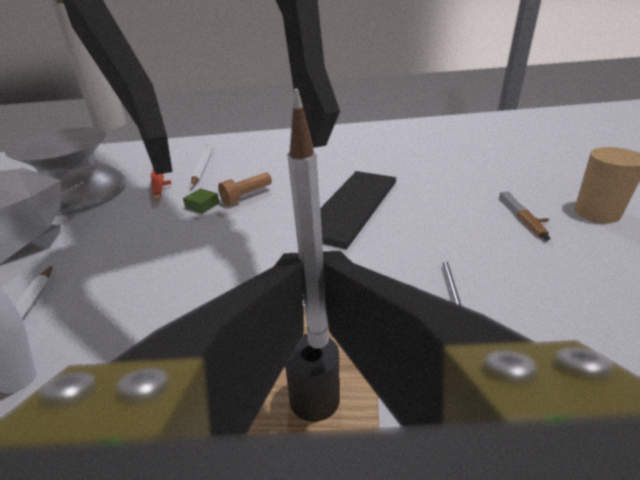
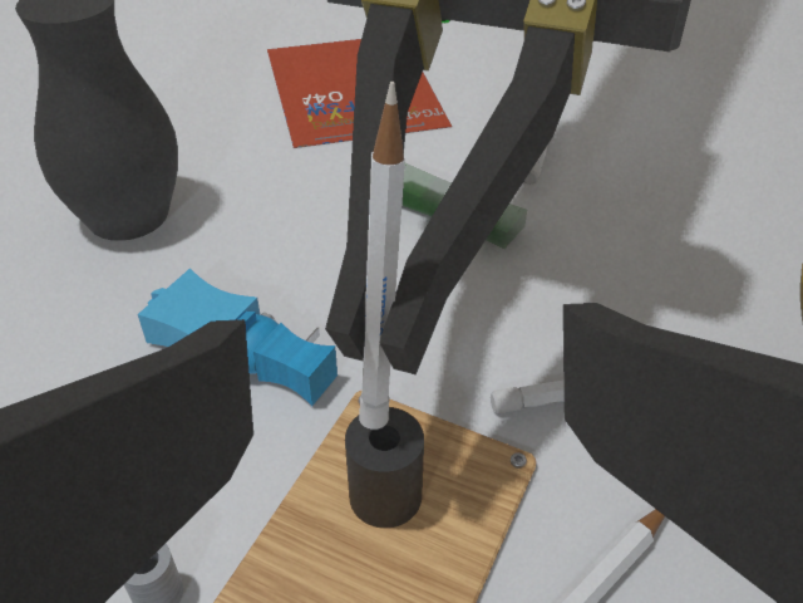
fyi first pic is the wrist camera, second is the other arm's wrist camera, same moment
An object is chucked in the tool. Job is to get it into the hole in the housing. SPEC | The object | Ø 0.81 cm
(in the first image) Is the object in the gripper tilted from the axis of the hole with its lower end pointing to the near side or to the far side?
Far side

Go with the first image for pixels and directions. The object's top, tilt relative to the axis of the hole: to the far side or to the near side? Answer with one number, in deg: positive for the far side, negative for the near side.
-6

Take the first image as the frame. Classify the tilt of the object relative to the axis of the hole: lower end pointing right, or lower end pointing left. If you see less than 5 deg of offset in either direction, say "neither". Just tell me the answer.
neither

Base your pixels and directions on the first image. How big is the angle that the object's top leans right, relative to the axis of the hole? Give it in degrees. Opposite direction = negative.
-1

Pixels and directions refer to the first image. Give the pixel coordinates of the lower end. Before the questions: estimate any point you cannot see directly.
(318,341)

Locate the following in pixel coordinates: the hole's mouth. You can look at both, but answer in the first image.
(311,353)

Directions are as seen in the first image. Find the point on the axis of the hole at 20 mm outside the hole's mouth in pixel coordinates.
(308,318)

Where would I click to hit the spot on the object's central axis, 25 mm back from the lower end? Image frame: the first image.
(314,299)

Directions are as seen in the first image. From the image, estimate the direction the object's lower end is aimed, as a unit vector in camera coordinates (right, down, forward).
[0.07, 0.76, 0.65]

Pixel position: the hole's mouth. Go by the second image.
(384,438)

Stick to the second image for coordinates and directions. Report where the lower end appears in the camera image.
(373,420)

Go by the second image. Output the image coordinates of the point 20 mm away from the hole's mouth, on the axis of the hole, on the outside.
(383,393)

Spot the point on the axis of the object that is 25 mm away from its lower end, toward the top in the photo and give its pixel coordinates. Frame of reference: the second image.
(377,355)

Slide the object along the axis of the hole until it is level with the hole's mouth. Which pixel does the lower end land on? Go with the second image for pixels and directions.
(374,435)

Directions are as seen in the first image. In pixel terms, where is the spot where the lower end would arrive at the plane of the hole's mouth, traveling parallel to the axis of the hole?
(319,352)

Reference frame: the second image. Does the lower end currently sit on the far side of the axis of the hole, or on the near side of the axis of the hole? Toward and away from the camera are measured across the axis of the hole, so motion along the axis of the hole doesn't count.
Far side

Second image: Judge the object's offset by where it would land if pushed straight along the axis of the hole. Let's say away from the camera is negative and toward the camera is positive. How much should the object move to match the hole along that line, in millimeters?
+1.0 mm

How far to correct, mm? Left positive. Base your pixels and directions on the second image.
-3.0 mm
